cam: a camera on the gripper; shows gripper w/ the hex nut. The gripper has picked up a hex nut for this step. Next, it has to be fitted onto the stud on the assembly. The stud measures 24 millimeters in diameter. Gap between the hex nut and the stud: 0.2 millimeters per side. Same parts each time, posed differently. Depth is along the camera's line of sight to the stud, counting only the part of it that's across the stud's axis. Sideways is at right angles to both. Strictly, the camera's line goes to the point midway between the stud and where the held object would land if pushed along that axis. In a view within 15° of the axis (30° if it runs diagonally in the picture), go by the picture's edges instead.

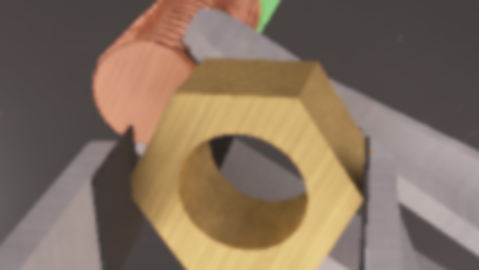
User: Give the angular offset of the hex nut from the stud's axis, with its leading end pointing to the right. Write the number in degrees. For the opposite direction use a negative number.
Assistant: 2.9

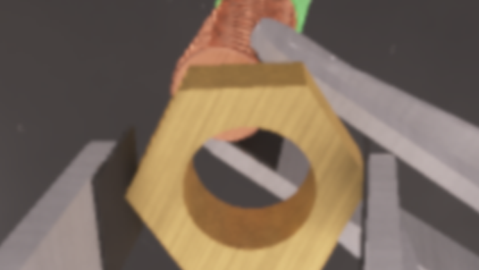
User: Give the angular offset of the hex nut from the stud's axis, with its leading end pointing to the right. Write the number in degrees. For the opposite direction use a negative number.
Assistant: -4.2

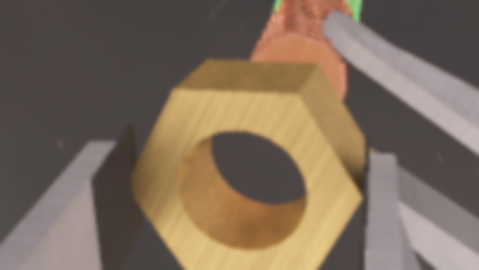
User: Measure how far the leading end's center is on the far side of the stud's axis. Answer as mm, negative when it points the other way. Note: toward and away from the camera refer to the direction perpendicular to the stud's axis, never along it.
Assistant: 7.3
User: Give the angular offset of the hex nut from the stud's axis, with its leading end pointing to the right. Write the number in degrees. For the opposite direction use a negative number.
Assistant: 6.2
